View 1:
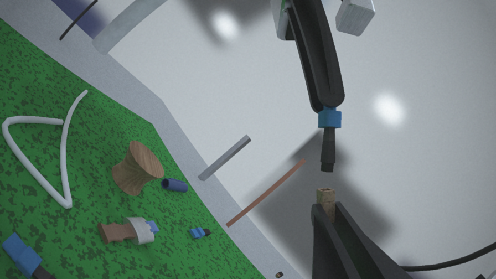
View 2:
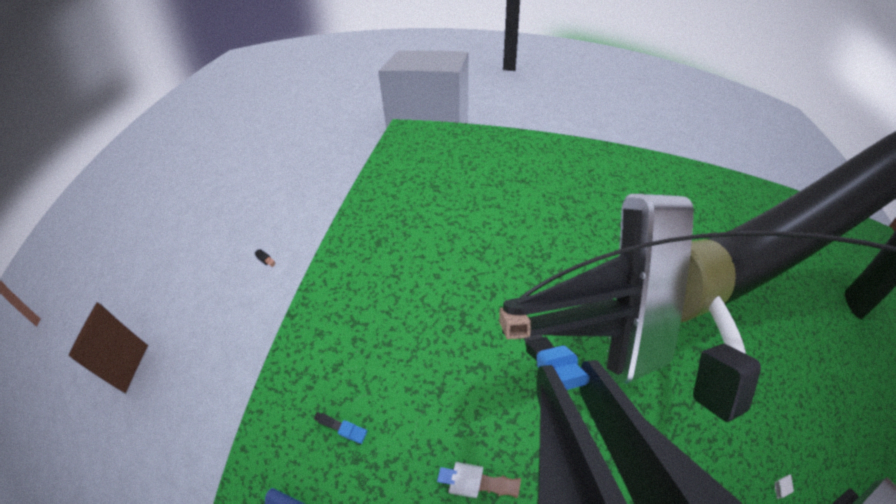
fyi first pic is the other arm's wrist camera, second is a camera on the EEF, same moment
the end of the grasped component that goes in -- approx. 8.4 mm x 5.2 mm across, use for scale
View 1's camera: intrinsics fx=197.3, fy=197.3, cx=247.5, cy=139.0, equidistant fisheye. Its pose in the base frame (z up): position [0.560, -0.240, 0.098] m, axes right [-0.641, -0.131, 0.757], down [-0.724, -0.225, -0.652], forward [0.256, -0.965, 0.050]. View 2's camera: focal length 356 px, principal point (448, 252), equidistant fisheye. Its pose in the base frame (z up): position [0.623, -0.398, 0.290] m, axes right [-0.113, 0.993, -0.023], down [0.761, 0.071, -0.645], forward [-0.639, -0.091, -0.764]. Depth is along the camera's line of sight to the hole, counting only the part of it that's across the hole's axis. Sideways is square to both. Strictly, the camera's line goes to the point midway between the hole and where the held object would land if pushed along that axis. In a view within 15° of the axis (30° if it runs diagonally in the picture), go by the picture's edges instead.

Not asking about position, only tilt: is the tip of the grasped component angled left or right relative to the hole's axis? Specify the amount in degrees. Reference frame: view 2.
6° left

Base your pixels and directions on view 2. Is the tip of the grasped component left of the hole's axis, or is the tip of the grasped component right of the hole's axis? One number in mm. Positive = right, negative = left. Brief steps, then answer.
Tip at (532, 340), hole at (518, 330)
Gap along the axis ≈ 12.5 mm
Pushed straight in, it lands at (526, 330)
Its miss has a component of 7.1 px right
Scale that way ≈ 1.88 px/mm
Offset = 7.1 / 1.88 = 3.8 mm
=> 3.8

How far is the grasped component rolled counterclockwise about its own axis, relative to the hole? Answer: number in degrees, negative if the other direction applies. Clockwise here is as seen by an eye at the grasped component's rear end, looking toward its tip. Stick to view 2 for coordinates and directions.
7

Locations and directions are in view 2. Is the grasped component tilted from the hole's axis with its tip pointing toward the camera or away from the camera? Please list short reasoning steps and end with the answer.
If it were straight, the grasped component would be seen about 30° from end-on
It's seen about 26° from end-on
Its rear end leans 30 - 26 = 4° toward the camera, so its tip points away from the camera
=> Away

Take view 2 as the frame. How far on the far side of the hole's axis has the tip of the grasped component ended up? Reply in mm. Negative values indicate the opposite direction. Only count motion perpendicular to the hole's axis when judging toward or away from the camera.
2.6

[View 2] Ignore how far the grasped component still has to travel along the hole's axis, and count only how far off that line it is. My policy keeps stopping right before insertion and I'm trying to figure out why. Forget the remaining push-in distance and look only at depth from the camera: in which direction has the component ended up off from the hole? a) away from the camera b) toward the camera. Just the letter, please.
a
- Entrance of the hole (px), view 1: (325, 189)
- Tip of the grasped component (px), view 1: (326, 171)
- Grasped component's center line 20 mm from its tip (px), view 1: (328, 141)
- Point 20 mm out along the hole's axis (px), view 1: (324, 160)
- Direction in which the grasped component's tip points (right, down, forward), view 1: [-0.07, 1.00, -0.04]
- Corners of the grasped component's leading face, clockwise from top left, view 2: (524, 337), (539, 334), (540, 343), (525, 346)
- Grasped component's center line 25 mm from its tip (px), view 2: (549, 358)
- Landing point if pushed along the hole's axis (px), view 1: (327, 190)

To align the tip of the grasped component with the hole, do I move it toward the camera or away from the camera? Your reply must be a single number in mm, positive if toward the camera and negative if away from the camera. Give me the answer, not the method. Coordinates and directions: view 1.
-4.4

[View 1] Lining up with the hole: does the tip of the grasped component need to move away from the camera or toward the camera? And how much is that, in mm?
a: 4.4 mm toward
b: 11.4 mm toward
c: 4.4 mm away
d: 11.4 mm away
c

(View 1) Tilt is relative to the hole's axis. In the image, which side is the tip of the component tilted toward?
Left

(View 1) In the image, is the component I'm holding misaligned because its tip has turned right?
No
